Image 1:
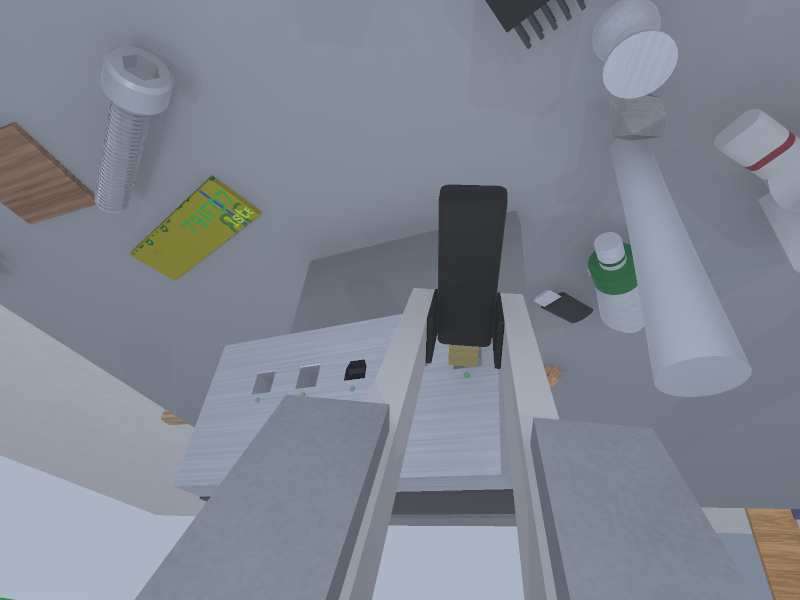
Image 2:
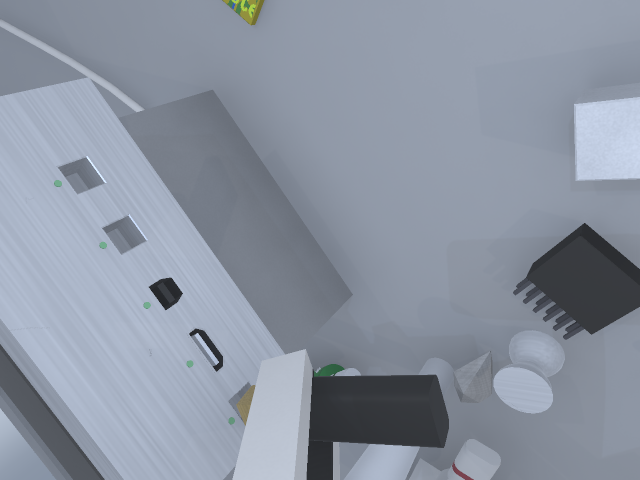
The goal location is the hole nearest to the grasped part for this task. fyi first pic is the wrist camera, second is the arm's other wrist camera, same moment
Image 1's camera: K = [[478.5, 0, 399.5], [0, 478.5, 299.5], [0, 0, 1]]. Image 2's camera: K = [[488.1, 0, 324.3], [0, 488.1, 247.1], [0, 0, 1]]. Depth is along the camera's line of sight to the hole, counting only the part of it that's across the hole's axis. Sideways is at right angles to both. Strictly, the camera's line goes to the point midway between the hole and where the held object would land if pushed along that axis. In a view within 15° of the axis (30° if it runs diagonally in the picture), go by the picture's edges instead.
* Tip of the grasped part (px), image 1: (463, 355)
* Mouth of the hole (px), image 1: (467, 354)
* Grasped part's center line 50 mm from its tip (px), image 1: (471, 222)
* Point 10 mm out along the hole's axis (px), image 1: (457, 338)
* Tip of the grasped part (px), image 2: (248, 406)
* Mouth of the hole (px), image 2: (248, 403)
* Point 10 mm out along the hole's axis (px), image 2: (266, 398)
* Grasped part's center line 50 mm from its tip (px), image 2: (409, 410)
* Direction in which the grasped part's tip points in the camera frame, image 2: [-0.88, 0.13, 0.46]
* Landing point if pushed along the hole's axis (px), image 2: (242, 408)
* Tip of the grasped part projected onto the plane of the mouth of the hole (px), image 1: (466, 361)

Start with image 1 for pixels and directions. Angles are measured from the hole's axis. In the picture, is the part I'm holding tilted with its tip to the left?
Yes

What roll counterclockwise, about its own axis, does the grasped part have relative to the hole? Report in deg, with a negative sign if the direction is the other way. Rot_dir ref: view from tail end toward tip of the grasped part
0

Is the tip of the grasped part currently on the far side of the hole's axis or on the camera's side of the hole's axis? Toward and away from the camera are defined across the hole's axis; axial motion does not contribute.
Camera's side

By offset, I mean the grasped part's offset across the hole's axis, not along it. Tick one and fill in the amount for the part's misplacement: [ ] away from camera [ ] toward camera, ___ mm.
Toward camera, 2.1 mm

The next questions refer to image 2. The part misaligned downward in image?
Yes

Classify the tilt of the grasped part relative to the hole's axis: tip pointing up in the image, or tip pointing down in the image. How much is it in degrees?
Up, 12°

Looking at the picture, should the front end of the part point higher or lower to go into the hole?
lower
